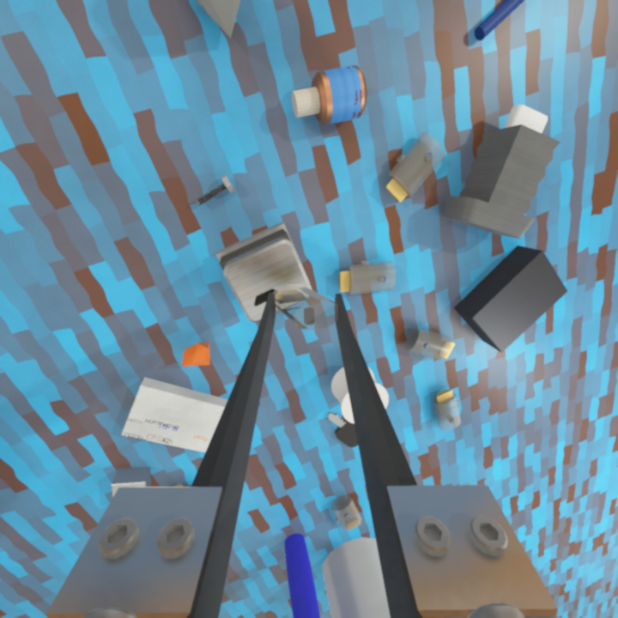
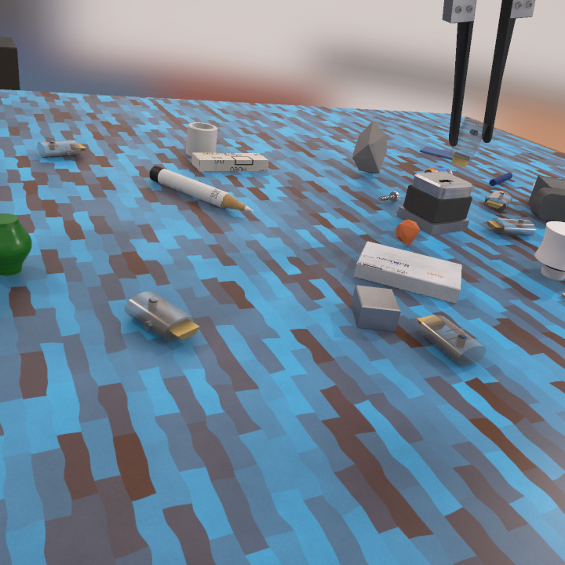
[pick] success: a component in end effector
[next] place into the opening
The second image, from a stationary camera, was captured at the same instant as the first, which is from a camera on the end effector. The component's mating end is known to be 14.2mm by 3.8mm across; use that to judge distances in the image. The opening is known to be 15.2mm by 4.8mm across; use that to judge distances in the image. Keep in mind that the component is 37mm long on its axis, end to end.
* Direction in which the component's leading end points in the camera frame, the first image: [-0.40, -0.27, 0.88]
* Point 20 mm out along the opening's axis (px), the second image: [451, 157]
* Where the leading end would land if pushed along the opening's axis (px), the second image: [452, 179]
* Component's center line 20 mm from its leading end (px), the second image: [467, 141]
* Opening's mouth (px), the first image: [266, 296]
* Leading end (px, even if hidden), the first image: [286, 293]
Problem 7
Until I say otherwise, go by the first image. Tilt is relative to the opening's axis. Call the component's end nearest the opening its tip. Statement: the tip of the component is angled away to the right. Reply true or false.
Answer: false
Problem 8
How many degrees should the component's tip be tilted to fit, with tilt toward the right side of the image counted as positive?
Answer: 12°
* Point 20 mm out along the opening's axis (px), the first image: [269, 309]
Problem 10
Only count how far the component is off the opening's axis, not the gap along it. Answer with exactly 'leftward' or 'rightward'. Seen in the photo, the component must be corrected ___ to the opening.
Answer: leftward
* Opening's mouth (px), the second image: [445, 180]
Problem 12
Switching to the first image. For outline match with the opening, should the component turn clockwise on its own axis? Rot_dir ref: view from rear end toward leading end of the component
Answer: No
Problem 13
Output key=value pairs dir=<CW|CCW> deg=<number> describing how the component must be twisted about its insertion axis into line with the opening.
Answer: dir=CCW deg=23
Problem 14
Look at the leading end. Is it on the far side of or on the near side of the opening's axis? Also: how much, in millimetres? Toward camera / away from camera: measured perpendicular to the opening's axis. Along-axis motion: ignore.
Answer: 2.3 mm to the near side
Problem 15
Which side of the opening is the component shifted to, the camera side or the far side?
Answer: The camera side, 2.3 mm.
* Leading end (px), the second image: [457, 164]
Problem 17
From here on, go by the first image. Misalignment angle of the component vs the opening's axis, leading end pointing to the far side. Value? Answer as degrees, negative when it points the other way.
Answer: 0
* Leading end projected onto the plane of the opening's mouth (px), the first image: [283, 286]
